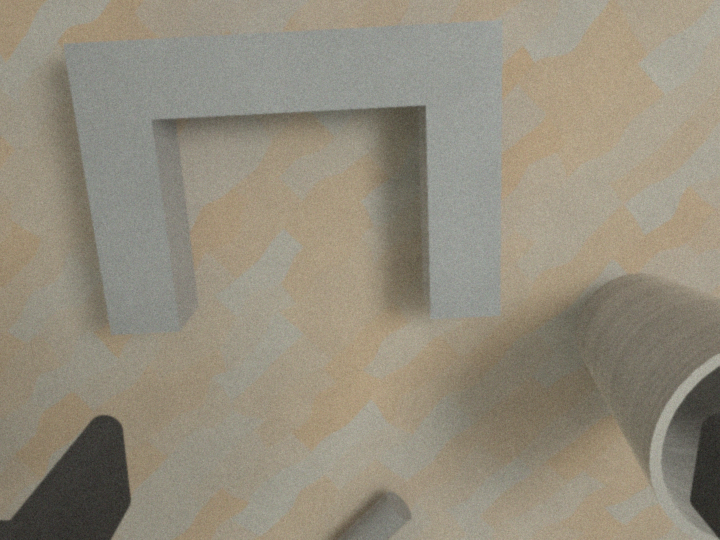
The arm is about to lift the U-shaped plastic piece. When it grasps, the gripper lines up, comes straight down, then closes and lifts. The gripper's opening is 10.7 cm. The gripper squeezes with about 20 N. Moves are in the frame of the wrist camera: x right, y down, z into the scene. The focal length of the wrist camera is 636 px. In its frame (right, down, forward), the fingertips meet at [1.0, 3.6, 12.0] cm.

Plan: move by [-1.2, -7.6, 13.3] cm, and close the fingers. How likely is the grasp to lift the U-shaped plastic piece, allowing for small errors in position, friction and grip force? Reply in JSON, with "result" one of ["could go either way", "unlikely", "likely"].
{"result": "could go either way"}
